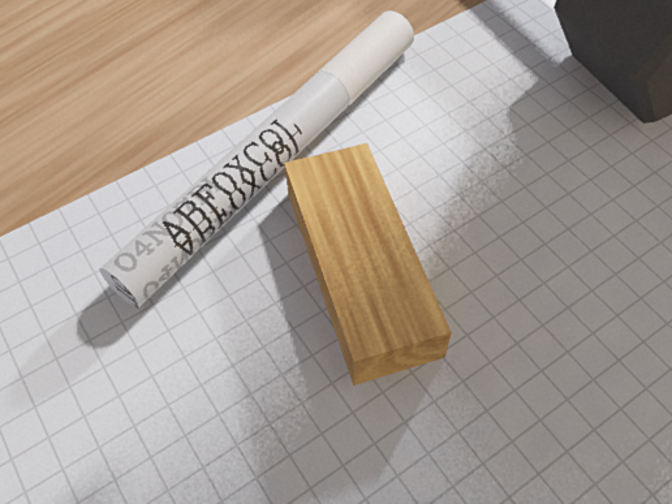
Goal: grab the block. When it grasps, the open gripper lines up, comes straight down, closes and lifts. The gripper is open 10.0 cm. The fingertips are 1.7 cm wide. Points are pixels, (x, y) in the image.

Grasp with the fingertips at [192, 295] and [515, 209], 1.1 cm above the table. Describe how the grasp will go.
It's held firmly, and lifts cleanly.
